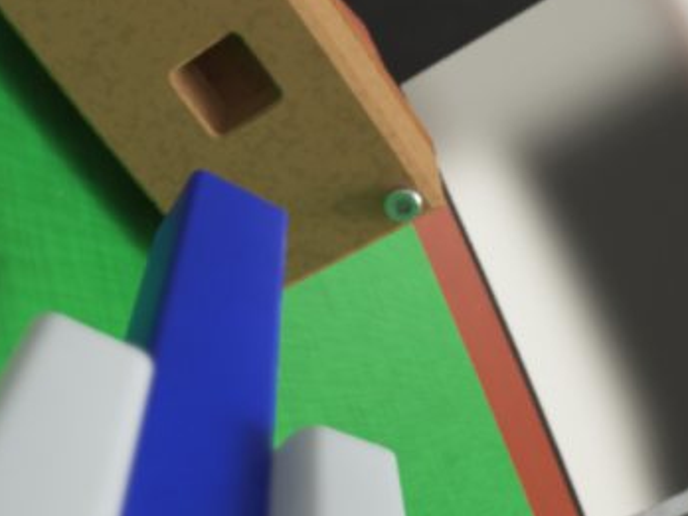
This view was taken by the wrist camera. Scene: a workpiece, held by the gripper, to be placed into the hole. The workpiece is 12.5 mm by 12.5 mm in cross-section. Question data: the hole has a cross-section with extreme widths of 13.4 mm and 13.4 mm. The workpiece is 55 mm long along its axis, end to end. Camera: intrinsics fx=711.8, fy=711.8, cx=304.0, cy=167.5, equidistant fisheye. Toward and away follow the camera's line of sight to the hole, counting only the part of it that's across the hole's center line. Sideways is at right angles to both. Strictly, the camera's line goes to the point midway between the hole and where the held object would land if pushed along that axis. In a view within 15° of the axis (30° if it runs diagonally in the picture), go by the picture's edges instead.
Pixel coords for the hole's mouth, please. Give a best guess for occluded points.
[225, 86]
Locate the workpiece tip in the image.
[219, 227]
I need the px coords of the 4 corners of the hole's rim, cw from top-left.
[168, 75], [233, 30], [283, 97], [218, 139]
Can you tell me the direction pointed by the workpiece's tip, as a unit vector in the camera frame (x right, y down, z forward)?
[0.02, -0.52, 0.85]
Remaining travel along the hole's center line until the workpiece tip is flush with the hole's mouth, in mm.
34.3 mm
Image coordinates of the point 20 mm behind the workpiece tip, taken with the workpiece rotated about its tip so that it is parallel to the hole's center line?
[182, 333]
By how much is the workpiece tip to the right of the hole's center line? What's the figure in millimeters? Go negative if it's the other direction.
7.1
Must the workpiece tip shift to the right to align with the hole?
No
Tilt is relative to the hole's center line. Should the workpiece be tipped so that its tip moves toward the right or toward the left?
Its tip should move toward the right.
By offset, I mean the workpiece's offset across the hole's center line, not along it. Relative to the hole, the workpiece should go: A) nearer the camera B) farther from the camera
A
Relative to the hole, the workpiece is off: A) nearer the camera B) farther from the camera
B
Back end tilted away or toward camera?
away
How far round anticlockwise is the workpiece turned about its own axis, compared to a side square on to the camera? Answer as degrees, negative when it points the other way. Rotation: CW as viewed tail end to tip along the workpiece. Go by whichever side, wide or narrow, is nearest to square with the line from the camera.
-19
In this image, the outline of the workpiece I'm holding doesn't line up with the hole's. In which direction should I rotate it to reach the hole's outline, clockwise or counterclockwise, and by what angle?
Clockwise, 24°.
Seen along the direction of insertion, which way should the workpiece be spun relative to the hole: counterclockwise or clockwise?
It should be spun clockwise.
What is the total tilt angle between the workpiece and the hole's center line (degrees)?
6
